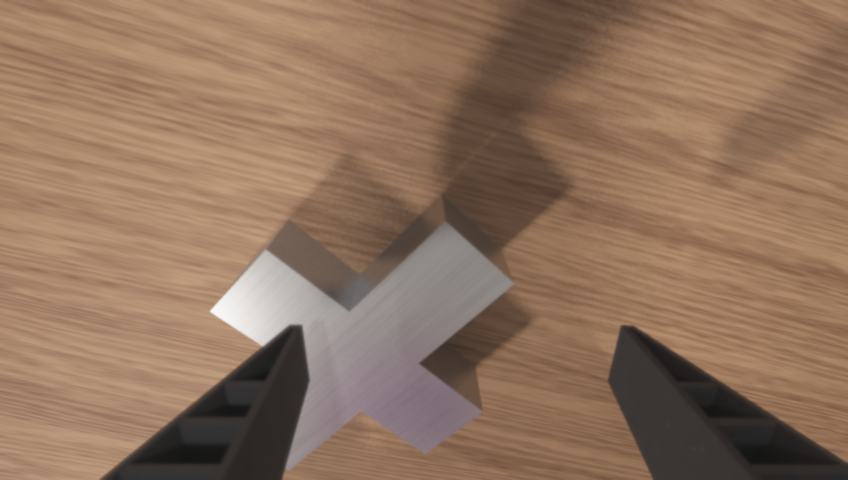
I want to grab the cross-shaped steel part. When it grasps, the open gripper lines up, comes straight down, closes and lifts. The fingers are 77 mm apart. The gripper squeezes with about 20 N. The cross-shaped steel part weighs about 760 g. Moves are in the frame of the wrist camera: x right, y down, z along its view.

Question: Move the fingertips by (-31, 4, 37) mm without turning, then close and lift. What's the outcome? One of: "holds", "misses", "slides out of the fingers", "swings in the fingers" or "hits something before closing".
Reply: holds
